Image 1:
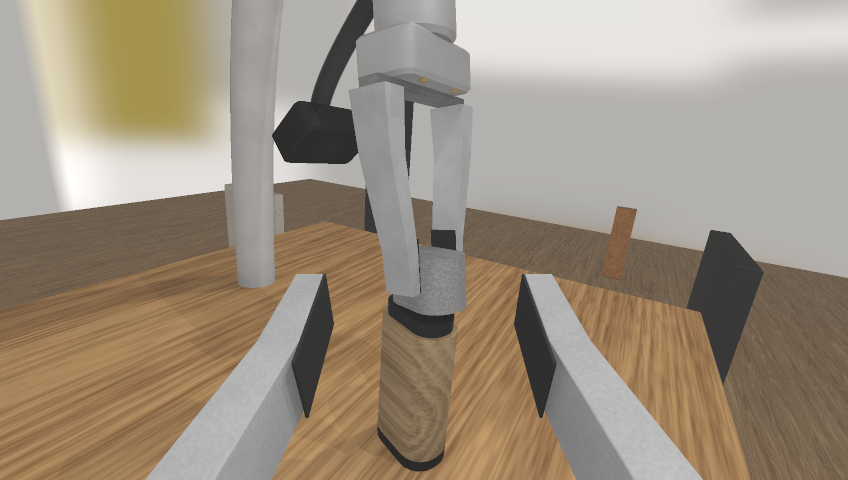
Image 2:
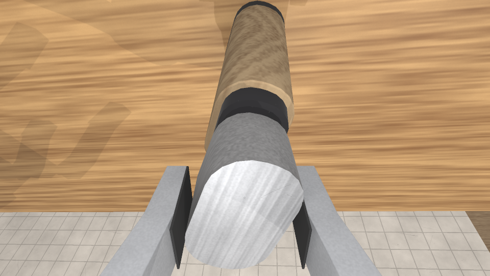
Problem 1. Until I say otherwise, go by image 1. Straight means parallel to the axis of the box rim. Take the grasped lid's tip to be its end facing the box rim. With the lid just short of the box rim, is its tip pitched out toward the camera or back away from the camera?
Out toward the camera
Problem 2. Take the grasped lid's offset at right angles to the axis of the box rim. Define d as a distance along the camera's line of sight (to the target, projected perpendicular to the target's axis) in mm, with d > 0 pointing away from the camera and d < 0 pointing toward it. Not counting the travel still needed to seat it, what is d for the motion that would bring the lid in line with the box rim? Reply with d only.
5.4
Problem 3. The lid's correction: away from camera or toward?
Away from the camera.
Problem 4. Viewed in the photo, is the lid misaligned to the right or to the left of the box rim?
Right
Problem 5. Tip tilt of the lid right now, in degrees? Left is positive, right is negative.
-7°
